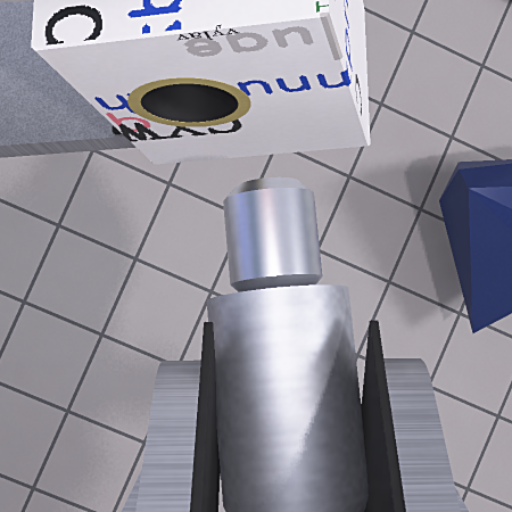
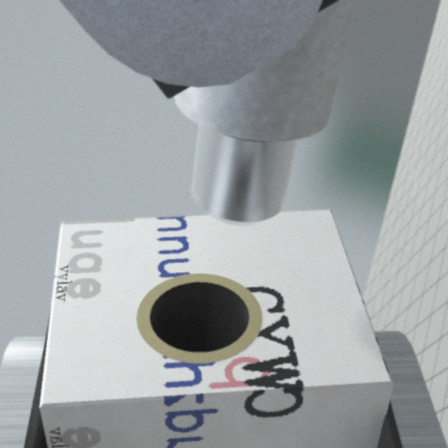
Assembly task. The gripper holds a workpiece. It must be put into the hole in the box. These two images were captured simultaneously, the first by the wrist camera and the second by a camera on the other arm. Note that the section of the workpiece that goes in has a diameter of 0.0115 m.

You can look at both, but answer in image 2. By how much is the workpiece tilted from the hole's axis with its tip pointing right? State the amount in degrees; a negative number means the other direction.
-6
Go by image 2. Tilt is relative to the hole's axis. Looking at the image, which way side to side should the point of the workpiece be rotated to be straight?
Right
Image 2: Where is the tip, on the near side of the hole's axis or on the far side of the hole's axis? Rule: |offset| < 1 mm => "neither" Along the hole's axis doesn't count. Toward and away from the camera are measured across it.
far side
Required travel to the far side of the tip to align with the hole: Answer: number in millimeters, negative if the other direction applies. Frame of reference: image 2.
-9.2
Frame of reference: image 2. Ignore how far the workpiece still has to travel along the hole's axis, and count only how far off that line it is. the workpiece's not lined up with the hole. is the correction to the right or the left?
to the left
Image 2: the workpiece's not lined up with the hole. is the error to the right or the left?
to the right
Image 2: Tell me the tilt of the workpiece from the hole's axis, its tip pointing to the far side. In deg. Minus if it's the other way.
-4
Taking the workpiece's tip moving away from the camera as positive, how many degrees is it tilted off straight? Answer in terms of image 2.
-4°
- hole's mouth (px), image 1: [189, 103]
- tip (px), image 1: [267, 184]
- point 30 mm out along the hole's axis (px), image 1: [187, 341]
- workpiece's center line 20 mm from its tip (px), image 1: [282, 343]
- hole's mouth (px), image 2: [199, 315]
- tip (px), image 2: [236, 207]
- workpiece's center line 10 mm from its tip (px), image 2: [247, 135]
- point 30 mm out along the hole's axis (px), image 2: [199, 96]
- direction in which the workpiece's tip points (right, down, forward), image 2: [-0.12, 0.82, 0.56]
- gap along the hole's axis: 9.8 mm
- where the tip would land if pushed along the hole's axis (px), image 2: [233, 266]
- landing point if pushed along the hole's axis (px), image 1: [266, 112]
